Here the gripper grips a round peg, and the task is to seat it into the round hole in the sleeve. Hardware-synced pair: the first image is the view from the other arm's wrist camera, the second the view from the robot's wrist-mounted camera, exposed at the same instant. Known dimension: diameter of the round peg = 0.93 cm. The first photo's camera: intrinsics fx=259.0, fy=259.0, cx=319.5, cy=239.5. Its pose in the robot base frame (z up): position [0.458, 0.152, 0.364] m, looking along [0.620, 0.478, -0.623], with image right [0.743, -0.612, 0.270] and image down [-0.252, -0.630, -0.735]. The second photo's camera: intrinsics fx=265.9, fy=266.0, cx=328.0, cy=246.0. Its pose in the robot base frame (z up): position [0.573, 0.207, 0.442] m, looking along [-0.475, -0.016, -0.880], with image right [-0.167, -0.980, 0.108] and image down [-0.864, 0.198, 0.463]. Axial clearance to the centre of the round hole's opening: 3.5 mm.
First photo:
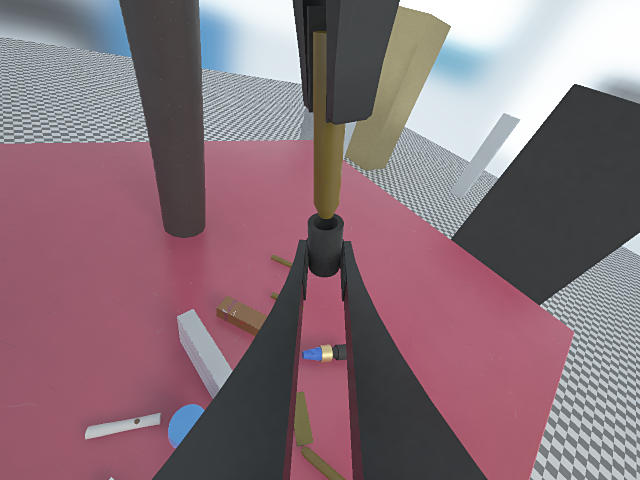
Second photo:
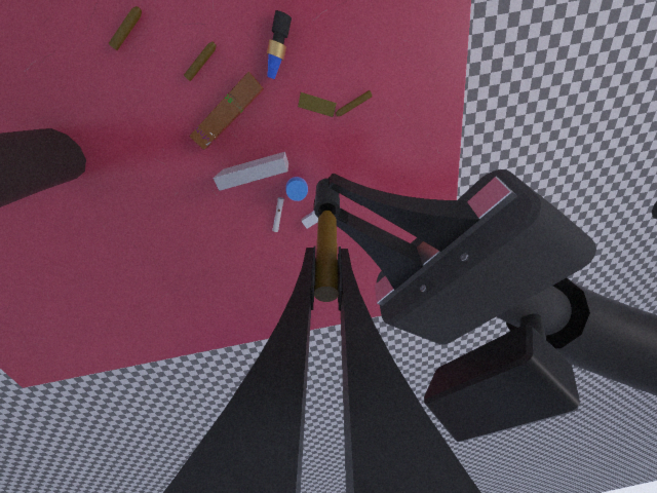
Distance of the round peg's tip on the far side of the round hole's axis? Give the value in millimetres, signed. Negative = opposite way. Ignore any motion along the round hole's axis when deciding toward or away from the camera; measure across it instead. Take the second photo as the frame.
0.0
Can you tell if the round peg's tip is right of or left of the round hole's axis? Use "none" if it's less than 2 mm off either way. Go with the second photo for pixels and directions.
none
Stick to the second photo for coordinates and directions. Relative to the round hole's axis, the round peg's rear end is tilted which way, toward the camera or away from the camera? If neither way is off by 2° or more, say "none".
none
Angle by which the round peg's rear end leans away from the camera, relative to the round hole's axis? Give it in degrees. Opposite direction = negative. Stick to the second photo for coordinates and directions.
0
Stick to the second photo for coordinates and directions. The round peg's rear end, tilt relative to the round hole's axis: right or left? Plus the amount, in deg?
0°
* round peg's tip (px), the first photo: (326, 214)
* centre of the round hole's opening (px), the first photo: (325, 222)
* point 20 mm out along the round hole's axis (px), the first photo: (327, 174)
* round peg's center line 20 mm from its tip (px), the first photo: (327, 164)
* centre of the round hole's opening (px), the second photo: (327, 210)
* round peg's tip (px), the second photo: (327, 214)
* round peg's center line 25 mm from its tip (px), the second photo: (326, 245)
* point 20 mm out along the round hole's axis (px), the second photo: (326, 233)
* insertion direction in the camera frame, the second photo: [0.00, -0.66, 0.75]
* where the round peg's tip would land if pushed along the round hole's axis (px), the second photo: (327, 210)
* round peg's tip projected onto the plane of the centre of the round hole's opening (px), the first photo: (325, 222)
